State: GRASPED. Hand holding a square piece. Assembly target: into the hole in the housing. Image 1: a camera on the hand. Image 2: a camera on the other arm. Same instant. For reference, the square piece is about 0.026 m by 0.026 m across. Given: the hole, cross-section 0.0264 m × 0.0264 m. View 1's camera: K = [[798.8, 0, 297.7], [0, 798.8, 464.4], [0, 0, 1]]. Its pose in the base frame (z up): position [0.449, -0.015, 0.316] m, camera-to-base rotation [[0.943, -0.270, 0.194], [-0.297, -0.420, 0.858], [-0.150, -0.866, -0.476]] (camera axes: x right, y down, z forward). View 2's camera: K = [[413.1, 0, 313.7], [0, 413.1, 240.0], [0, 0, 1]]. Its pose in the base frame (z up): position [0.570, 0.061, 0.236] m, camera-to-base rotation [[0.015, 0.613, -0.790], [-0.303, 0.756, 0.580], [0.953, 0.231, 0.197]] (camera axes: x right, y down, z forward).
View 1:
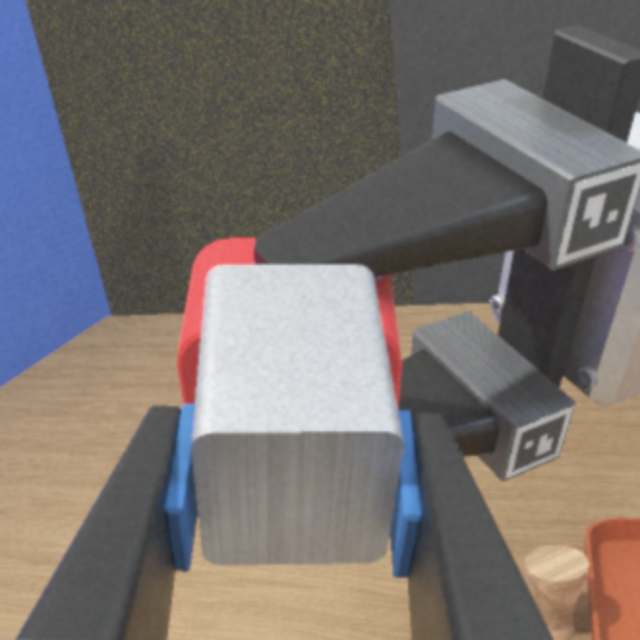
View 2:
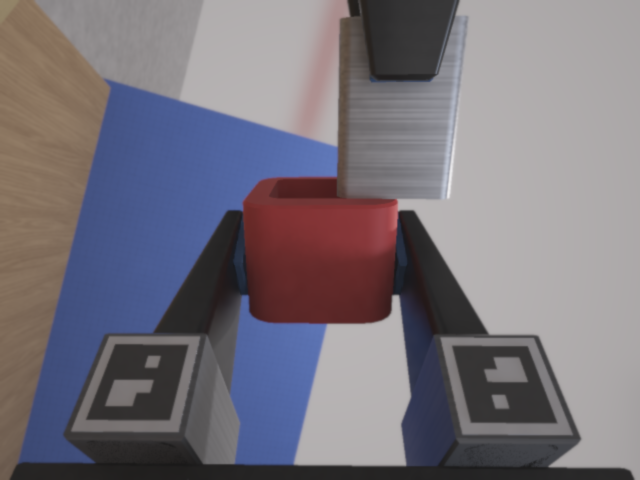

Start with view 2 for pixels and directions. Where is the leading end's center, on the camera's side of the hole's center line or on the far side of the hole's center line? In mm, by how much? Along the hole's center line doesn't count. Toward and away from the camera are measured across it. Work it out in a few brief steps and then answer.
View 2: leading end at (387, 185), hole at (323, 187)
View 1: leading end at (289, 335), hole at (282, 407)
Let g be the gap along the axis, d the offset away from view 2's camera, and s the offset to the right in view 2
s ≈ 16.5 mm
In view 2 it looks 0.4 mm out along the axis: 0.98 g + 0.19 d - 0.01 s = 0.4
In view 1 it looks 0.8 mm across the axis (right is positive): -1.0 d + 0.02 s = 0.8
Solving: g = 0.7 mm, d = -0.5 mm
=> Camera's side, 0.5 mm
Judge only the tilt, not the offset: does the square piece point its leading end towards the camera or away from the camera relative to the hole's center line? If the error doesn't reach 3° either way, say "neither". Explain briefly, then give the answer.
If it were straight, the square piece would be seen about 79° from end-on
It's seen about 77° from end-on
Its back end leans 79 - 77 = 2° towards the camera, so its leading end points away from the camera
=> neither
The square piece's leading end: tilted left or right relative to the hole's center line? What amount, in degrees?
0°
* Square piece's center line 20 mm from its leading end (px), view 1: (292, 417)
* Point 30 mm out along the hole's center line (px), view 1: (277, 538)
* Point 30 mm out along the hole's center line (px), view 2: (324, 63)
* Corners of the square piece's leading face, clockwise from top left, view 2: (337, 175), (428, 176), (451, 199), (336, 198)
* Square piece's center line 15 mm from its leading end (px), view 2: (391, 125)
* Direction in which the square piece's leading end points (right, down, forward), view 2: [0.00, 0.94, 0.35]
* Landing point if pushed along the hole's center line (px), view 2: (387, 188)
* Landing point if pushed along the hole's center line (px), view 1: (289, 332)
